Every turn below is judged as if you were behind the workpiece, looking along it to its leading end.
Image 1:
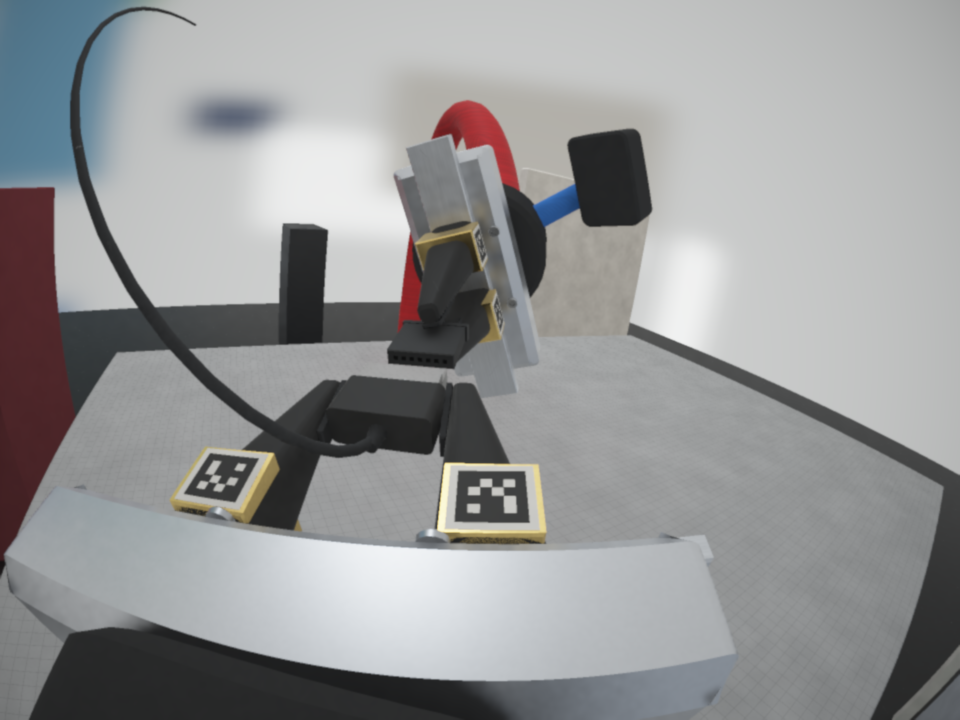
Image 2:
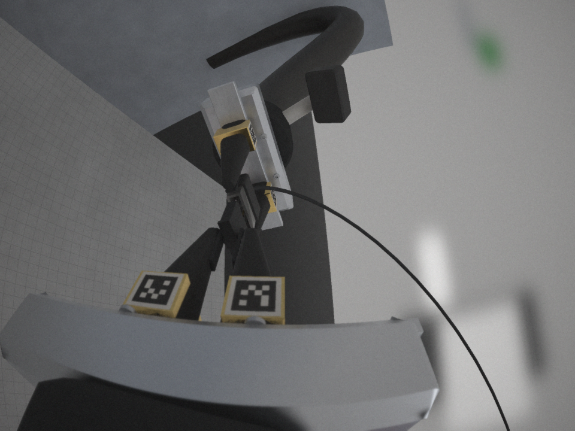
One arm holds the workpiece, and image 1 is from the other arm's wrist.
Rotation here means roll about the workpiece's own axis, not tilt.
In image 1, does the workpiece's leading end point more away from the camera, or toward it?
toward
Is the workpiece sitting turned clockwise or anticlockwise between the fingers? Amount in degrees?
anticlockwise, 15.1°
